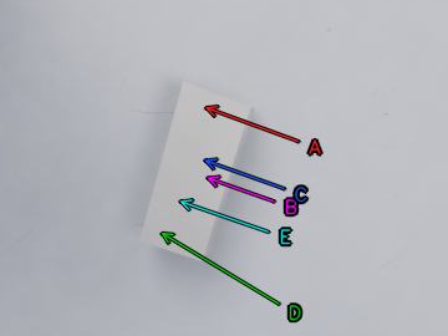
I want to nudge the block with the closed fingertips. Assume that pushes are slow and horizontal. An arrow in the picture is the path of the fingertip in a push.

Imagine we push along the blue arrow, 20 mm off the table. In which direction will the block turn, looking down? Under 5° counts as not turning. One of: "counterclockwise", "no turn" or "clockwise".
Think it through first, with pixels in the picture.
The push goes from (284, 188) to (205, 160).
In the picture, it goes mostly left.
The center of mass is at (197, 173).
The push's line passes above the center of mass.
Pushing left, above the center of mass, turns it counterclockwise.
Answer: counterclockwise
